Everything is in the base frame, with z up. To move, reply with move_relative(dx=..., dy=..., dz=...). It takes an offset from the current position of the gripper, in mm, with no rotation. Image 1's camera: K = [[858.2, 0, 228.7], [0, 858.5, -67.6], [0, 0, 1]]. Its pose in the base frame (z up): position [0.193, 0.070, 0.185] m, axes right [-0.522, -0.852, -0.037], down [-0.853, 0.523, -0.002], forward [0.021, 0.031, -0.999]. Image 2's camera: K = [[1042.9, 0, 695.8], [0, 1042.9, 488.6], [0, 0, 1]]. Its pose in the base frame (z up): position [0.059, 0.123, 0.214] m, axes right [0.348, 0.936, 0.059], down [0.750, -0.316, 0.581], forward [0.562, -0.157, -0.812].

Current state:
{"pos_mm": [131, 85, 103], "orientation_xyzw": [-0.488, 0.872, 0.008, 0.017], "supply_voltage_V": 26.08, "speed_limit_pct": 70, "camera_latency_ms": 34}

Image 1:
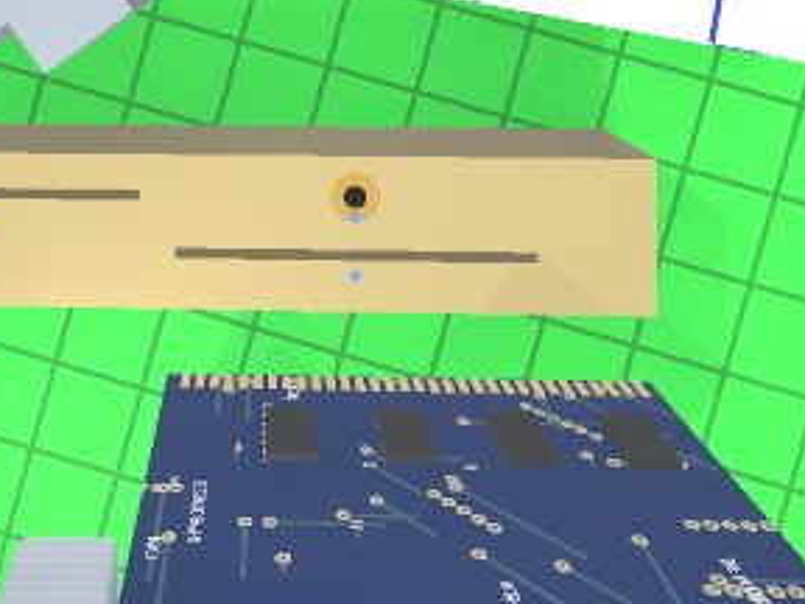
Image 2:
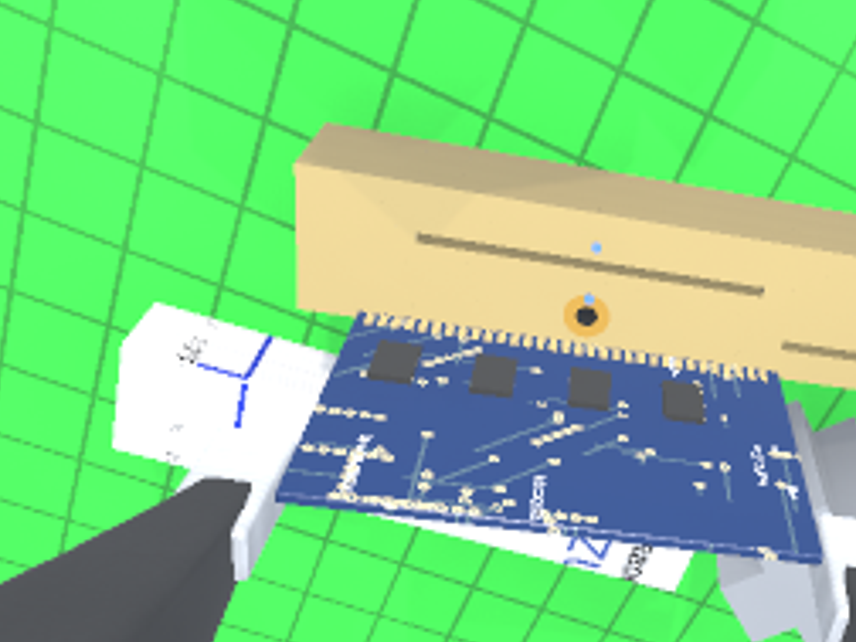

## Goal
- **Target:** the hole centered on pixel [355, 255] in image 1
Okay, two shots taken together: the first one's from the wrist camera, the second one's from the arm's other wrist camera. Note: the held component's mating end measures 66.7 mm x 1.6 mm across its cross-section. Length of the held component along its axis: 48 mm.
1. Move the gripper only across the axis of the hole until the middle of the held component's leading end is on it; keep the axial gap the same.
move_relative(dx=4, dy=1, dz=0)
